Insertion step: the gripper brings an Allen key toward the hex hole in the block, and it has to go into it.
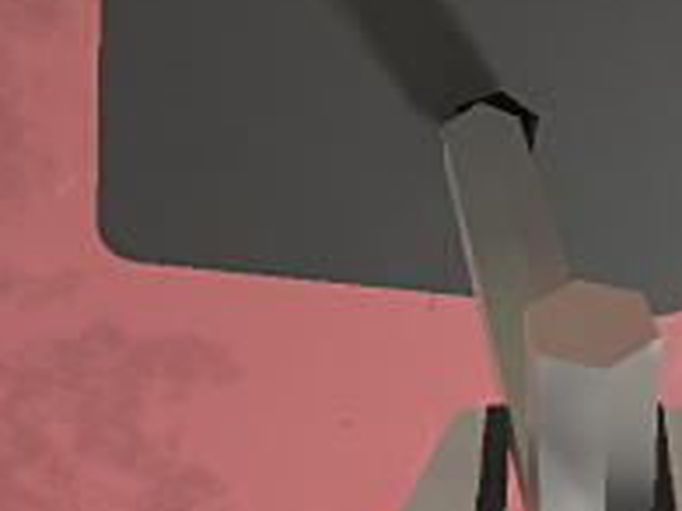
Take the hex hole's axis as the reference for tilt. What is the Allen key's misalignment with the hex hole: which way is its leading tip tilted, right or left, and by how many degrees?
Left, 8 degrees
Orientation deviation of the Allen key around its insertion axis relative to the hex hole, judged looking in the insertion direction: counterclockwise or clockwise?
counterclockwise
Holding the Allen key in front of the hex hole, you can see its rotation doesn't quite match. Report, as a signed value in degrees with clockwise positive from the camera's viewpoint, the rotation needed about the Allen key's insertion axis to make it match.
+10 degrees
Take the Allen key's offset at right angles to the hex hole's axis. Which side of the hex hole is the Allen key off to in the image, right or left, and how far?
Left, 1 mm
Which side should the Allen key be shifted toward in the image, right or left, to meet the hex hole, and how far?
Right, 1 mm
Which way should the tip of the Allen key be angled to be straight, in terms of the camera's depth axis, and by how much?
Away from the camera, 2°
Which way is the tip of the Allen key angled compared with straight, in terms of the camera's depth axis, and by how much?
Toward the camera, 2°
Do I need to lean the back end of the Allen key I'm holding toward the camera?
Yes.
